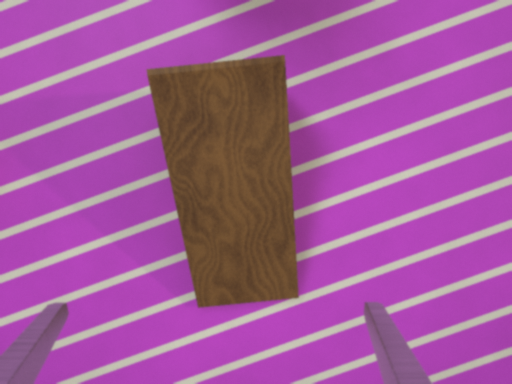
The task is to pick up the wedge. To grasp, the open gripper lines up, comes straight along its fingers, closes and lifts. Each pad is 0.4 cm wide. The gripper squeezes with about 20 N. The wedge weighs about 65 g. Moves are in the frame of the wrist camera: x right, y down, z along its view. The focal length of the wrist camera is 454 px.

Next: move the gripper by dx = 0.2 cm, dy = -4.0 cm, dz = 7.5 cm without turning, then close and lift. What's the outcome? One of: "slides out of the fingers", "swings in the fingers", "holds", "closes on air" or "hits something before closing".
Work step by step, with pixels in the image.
Open fingertips: [150, 161] and [325, 160]
Their height above the table: 1.2 cm
Way in: clear.
The fingers overlap it by 2.2 cm from their tips.
Width at the pads: 4.4 cm
Once gripped, the pads press on it about 5° from head-on.
Weight: about 65 g
Center of mass: [232, 164]
The pads can hold that.
Answer: holds

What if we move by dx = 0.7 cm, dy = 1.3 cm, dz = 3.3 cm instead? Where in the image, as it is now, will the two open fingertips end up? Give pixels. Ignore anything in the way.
[136, 323] and [362, 322]

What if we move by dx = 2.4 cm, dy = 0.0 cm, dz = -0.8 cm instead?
[163, 317] and [483, 316]

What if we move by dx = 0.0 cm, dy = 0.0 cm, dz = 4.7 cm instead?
[125, 272] and [331, 272]

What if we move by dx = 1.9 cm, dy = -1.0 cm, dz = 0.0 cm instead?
[149, 267] and [445, 267]

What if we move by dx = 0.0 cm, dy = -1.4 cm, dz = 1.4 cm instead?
[88, 243] and [352, 242]

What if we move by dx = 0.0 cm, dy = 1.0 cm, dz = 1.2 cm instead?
[86, 332] and [352, 331]
